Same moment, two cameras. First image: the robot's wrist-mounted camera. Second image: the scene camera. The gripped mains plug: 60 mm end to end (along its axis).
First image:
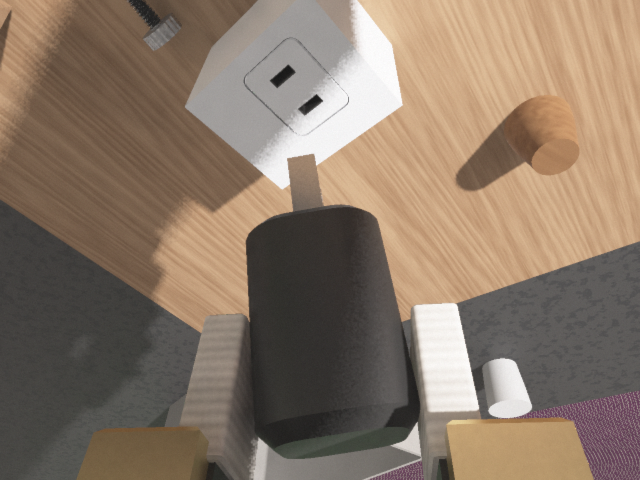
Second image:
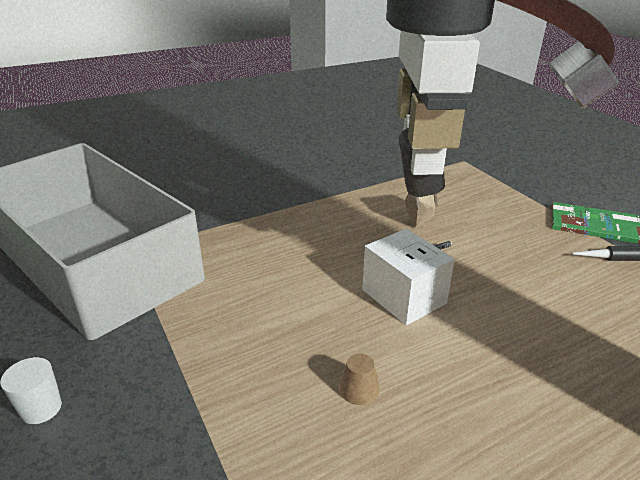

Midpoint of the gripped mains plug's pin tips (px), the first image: (304, 174)
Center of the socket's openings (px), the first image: (296, 91)
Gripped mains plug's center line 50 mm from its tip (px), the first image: (334, 384)
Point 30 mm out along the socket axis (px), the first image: (289, 146)
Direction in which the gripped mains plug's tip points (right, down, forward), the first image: [-0.13, -0.83, 0.54]
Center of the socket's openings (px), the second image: (415, 253)
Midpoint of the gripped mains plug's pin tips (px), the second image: (427, 205)
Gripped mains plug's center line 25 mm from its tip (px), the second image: (424, 177)
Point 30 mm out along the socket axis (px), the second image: (420, 221)
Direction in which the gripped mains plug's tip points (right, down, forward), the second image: [0.22, 0.73, 0.65]
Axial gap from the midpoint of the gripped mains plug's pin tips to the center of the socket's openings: 46.3 mm
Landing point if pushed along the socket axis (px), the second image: (420, 257)
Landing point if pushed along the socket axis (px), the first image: (312, 81)
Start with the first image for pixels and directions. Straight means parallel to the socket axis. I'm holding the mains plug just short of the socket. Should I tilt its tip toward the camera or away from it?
Away from the camera.
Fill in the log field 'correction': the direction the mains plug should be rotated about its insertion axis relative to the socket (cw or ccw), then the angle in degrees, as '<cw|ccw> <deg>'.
ccw 34
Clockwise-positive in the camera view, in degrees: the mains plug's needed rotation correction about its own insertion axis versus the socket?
-34°
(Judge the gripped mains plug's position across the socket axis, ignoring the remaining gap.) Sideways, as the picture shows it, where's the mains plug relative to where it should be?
Too far right
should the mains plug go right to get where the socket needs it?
no
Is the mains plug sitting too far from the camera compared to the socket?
No
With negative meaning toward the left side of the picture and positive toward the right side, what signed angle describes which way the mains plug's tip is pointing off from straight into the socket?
-10°
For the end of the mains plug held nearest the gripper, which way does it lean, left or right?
right
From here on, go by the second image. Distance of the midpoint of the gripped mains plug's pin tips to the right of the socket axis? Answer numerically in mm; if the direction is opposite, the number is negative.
3.8
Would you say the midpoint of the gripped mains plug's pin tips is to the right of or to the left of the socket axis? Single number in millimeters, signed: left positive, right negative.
-3.8
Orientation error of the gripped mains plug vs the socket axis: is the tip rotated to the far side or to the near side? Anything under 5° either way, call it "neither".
Far side
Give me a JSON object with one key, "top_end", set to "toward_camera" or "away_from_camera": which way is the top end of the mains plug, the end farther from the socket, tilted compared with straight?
{"top_end": "toward_camera"}
